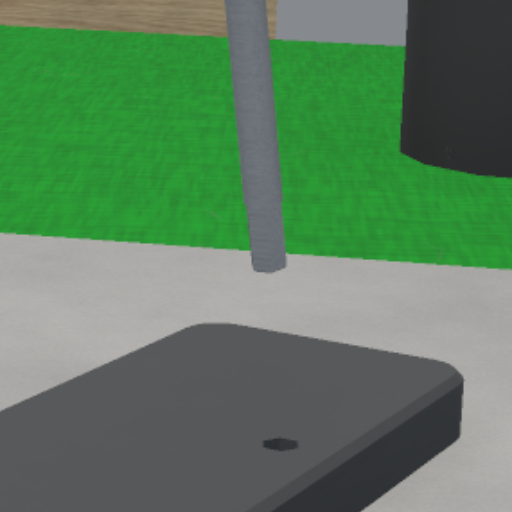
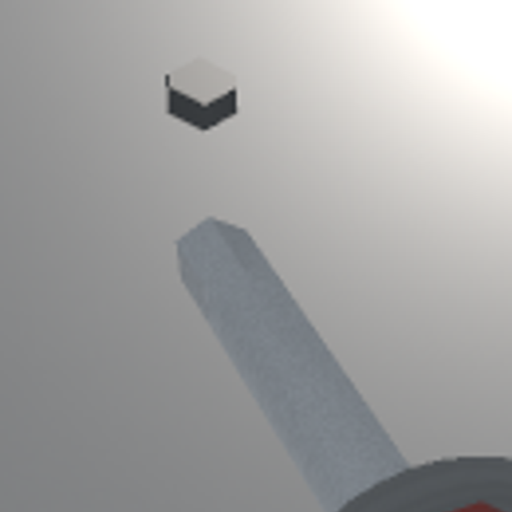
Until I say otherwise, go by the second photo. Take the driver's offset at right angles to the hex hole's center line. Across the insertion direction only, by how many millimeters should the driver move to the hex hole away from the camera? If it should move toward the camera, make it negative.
-2.6 mm
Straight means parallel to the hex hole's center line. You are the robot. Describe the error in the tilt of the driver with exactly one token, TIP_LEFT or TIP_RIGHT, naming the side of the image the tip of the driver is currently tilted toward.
TIP_LEFT
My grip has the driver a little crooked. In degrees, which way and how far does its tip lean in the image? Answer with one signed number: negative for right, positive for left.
14°
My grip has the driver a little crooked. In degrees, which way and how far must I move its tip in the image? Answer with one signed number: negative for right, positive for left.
-14°
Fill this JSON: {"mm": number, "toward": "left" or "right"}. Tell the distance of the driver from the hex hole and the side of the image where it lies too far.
{"mm": 1.1, "toward": "right"}
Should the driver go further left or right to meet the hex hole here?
left
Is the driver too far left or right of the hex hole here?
right
